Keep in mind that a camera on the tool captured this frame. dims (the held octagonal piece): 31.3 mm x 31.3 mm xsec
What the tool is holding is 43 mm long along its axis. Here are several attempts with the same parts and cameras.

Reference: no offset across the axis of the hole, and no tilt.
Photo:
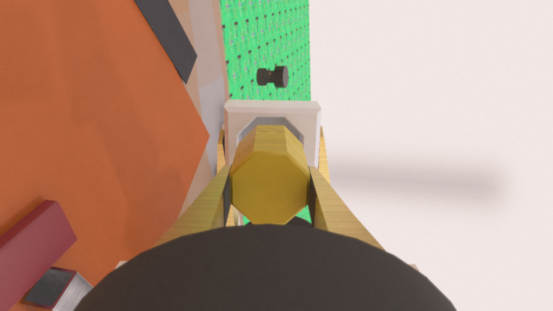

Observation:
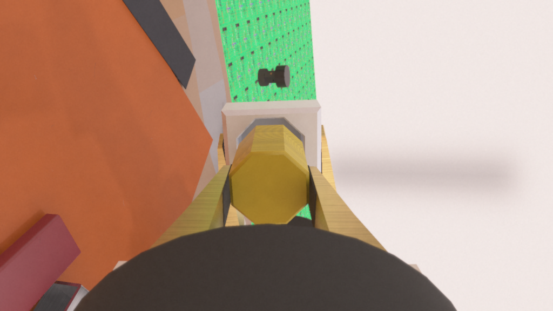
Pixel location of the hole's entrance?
(271, 150)
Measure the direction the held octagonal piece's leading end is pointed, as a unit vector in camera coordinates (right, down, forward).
[0.00, -0.32, 0.95]

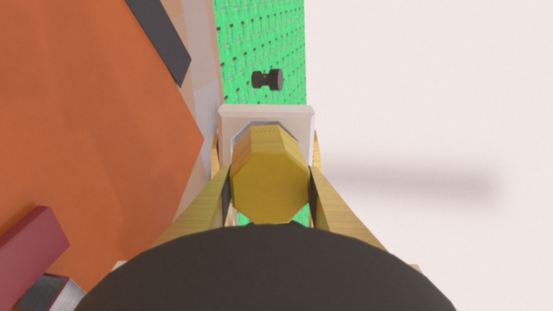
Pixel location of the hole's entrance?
(264, 153)
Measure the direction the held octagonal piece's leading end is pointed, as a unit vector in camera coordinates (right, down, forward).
[-0.07, -0.32, 0.95]

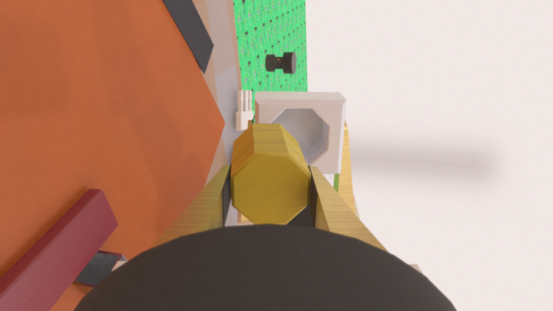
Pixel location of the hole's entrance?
(298, 138)
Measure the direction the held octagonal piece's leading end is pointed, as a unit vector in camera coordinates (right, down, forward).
[-0.08, -0.35, 0.93]

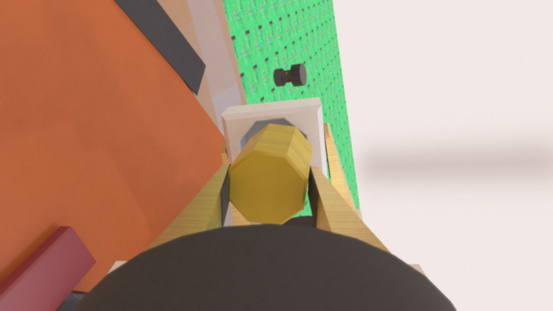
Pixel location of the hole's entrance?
(273, 152)
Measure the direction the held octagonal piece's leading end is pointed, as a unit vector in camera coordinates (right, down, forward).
[0.13, -0.32, 0.94]

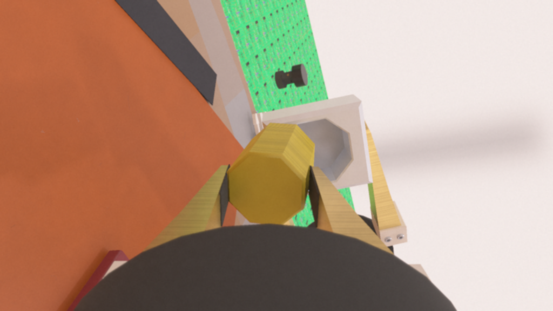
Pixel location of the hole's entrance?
(317, 153)
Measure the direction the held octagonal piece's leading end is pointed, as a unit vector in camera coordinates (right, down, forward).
[0.18, -0.35, 0.92]

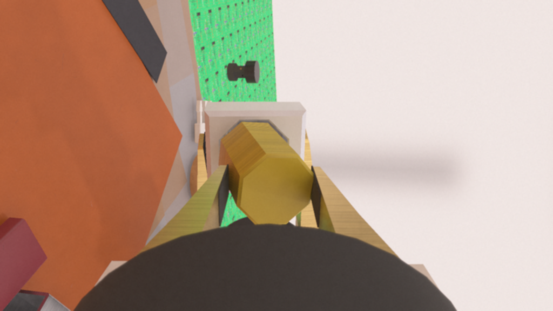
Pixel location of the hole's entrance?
(254, 153)
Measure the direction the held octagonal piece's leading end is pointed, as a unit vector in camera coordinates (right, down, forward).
[-0.31, -0.37, 0.88]
